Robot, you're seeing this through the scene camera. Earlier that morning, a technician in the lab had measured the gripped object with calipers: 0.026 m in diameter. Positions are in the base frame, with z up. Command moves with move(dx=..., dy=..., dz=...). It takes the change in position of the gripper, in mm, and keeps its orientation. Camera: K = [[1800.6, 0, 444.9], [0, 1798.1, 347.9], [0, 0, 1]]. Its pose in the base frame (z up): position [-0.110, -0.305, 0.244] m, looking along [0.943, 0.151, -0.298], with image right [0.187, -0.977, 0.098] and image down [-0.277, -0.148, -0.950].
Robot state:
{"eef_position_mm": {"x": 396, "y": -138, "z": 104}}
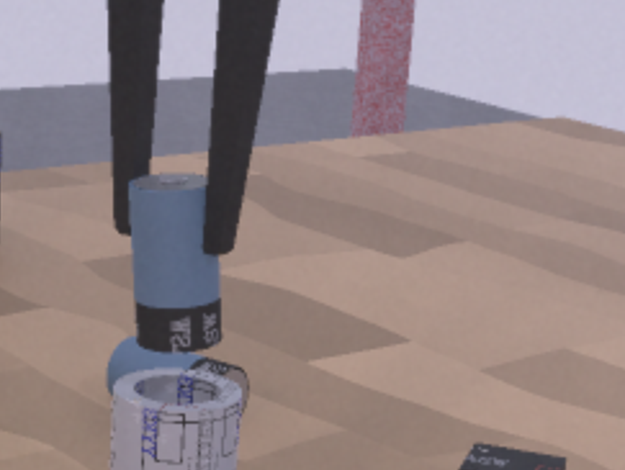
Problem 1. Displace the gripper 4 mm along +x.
move(dx=4, dy=0, dz=0)
